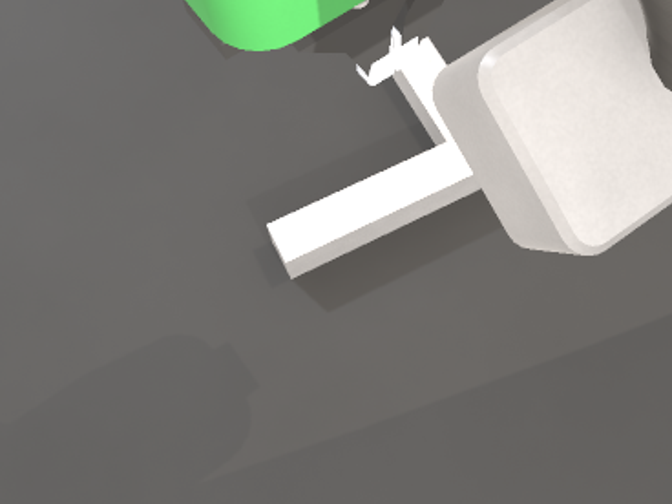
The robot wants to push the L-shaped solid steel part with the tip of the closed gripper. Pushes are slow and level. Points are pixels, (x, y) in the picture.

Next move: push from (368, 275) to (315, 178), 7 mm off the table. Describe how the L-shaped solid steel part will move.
It slides, and turns clockwise by about 35° (seen from above).
